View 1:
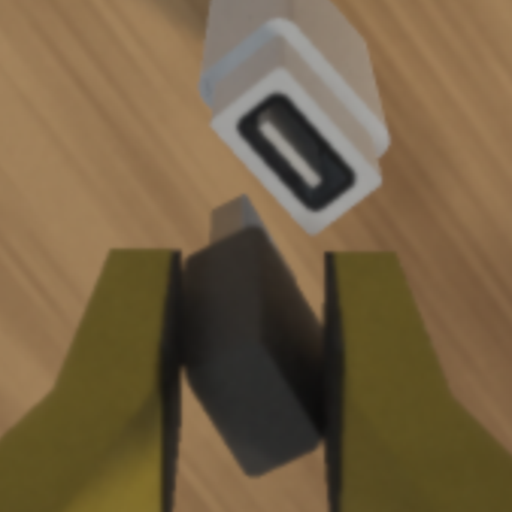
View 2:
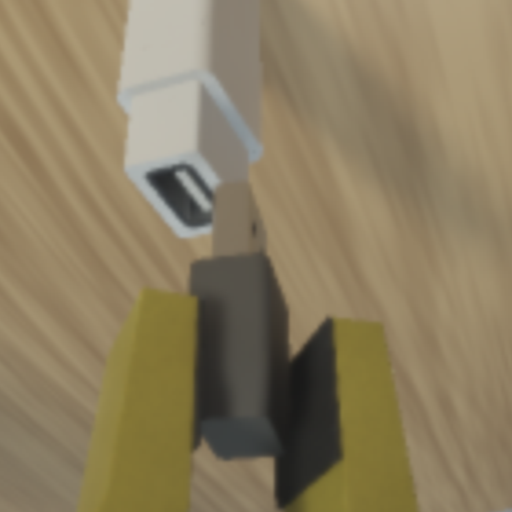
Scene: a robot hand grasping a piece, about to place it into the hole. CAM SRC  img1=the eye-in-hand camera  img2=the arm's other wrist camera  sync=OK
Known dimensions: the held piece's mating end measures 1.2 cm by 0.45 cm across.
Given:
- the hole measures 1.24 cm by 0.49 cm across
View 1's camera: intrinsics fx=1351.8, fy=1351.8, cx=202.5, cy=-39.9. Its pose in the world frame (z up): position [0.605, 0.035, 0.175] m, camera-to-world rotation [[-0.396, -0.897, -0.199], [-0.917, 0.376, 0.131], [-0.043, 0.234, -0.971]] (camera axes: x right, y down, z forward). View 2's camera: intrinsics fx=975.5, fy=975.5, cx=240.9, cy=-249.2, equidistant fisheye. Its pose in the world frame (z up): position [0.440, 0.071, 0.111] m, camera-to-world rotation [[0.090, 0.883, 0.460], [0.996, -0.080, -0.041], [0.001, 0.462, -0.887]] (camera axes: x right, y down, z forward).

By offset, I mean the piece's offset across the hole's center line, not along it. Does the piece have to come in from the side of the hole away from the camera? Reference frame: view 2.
No

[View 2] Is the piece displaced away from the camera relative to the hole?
No
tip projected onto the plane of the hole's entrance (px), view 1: (254, 219)

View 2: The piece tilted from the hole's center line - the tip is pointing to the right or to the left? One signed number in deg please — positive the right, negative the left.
0

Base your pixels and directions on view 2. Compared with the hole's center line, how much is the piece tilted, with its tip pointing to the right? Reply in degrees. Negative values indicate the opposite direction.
0
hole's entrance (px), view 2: (188, 197)
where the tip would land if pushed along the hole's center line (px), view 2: (240, 169)
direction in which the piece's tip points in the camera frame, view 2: [0.00, -0.45, 0.89]

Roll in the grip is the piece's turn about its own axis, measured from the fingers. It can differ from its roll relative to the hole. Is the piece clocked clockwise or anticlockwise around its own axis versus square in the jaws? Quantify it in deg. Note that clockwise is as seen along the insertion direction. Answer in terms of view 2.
anticlockwise, 30 deg
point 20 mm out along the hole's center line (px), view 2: (182, 321)
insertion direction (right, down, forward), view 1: [0.04, -0.23, 0.97]
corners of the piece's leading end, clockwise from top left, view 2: (213, 183), (248, 178), (266, 231), (233, 235)
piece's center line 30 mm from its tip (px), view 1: (253, 393)

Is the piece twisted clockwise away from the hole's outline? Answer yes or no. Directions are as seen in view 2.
Yes
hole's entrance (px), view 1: (296, 152)
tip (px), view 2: (240, 208)

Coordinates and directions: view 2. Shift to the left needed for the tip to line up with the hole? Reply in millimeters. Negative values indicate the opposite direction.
6.9

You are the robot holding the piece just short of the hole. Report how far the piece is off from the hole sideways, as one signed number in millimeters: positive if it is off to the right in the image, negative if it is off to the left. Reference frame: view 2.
+6.9 mm
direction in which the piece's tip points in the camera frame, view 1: [0.04, -0.24, 0.97]
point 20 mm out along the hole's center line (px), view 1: (301, 226)
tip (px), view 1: (254, 244)
